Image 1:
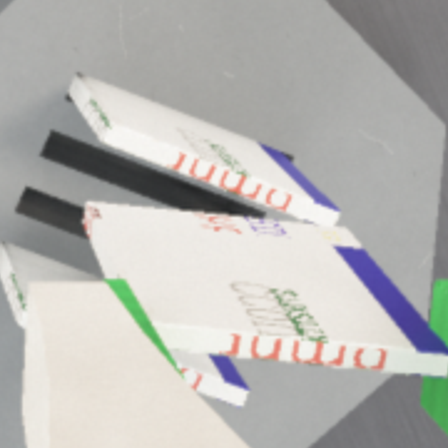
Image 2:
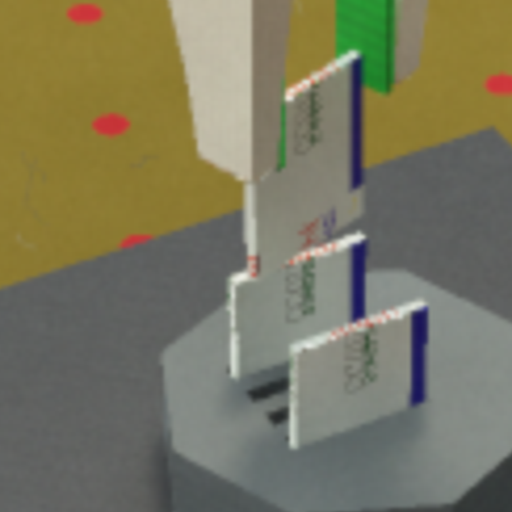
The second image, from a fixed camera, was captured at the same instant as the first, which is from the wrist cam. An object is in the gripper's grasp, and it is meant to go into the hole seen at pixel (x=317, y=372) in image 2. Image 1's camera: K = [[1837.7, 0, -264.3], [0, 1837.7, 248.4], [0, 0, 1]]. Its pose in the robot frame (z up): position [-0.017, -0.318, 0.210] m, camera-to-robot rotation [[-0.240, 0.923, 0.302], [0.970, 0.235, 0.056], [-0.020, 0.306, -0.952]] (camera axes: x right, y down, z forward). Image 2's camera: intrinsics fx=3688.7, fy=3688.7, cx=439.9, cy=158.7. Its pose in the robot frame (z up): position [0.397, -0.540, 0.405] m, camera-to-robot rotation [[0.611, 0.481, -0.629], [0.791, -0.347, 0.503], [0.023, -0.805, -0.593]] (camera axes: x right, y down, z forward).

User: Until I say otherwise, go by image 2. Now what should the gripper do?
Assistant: Twist the object 16° clockwise, as seen from its rear end. Shift the object 1.9 mm right and 2.4 mm towards the camera. Then push it straight in.
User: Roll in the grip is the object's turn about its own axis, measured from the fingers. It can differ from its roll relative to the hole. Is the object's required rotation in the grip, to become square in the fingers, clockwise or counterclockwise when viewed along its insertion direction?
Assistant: Counterclockwise
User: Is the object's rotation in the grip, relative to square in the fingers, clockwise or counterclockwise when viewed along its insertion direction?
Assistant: Clockwise
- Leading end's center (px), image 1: (213, 224)
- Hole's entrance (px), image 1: (153, 184)
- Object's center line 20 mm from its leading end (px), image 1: (260, 297)
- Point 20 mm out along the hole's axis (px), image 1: (194, 241)
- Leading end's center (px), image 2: (306, 245)
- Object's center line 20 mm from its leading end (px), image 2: (304, 146)
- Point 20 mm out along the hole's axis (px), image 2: (318, 276)
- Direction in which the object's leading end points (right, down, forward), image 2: [-0.01, 0.79, 0.62]
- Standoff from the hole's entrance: 24.3 mm
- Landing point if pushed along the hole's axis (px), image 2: (306, 363)
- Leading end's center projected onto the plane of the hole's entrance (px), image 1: (161, 157)
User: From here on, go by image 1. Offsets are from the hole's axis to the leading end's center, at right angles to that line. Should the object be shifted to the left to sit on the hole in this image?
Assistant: Yes
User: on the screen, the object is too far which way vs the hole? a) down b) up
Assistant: b
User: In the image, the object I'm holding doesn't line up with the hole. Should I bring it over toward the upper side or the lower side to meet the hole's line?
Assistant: lower
